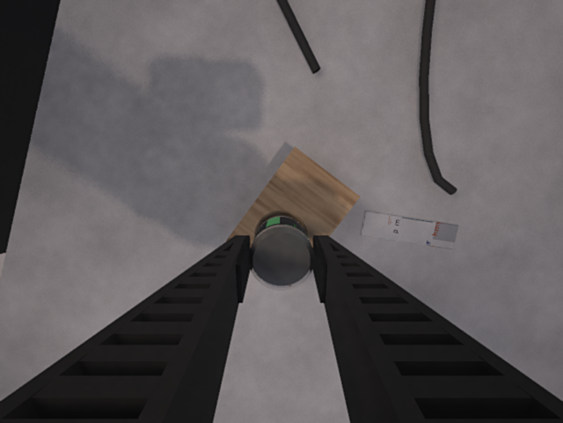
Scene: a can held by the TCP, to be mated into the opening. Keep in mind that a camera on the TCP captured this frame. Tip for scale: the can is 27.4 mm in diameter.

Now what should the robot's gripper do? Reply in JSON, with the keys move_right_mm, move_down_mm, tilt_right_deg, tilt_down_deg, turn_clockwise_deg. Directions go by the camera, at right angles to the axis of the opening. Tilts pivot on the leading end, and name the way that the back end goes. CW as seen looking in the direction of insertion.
{"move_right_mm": 0.0, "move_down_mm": 0.0, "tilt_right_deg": 0, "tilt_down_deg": 0, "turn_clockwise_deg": 0}
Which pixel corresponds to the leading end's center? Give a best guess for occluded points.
[281, 240]
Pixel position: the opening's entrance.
[281, 237]
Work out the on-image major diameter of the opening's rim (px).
49
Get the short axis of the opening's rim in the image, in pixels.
48
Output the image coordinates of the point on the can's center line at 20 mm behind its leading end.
[281, 250]
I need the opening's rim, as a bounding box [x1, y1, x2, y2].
[256, 212, 305, 261]
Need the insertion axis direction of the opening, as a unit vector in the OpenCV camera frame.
[0.00, -0.12, 0.99]
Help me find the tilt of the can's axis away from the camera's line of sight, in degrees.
14
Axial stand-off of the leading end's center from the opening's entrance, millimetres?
Unclear when looking along the axis: about 0 to 13 mm. A look from the side would help.
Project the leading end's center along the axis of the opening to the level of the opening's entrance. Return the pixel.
[281, 237]
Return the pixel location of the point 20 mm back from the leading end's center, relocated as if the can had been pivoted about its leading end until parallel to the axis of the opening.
[281, 250]
